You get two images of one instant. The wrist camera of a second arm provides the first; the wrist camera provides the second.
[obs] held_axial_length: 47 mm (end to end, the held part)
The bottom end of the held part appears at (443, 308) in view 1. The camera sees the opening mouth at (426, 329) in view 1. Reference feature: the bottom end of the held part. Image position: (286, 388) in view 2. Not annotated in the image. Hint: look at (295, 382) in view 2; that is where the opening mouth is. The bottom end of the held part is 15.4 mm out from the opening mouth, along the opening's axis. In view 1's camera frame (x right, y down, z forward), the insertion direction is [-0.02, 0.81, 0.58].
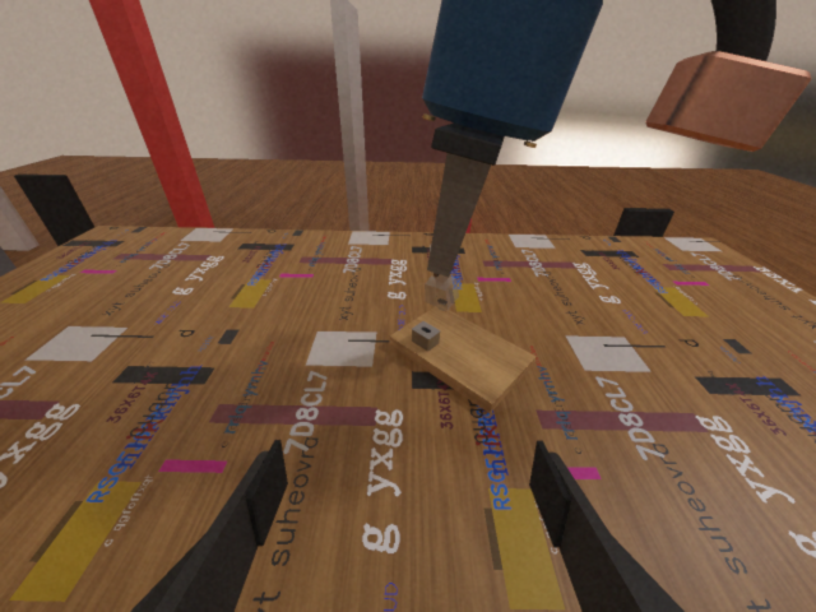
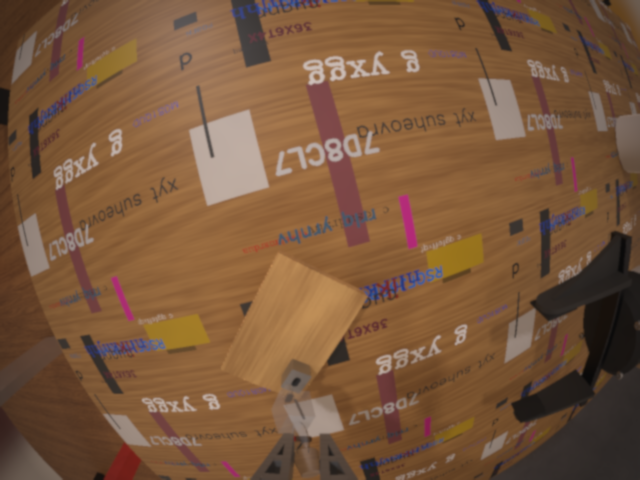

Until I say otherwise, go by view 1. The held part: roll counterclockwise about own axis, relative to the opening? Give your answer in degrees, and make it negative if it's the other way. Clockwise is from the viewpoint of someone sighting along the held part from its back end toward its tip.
8.3
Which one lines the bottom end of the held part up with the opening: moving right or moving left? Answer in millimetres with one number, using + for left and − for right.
10
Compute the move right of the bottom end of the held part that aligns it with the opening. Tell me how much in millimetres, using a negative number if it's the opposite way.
-10
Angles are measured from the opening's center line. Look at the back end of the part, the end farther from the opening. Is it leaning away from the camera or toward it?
Toward it
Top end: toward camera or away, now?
toward
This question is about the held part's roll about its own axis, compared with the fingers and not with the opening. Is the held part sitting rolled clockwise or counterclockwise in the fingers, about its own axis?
clockwise
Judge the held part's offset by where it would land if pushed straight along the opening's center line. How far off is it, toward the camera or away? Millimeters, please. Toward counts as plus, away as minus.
-3 mm
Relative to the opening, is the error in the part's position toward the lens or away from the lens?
Away from the lens
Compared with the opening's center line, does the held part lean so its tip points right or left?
right
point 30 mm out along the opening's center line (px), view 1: (428, 290)
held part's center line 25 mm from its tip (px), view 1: (440, 277)
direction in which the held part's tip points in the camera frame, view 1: [0.14, 0.71, 0.69]
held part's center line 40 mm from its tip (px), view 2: (306, 459)
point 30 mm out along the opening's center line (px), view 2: (297, 422)
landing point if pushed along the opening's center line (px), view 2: (287, 369)
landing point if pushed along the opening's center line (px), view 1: (441, 328)
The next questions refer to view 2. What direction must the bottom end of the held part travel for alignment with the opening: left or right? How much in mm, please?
right, 5 mm
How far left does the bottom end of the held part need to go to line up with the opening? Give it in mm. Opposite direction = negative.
-5
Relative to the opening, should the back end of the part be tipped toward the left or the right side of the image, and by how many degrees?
Toward the left side, 10.5 degrees
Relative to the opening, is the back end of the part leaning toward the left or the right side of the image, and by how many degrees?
Toward the right side, 10.5 degrees
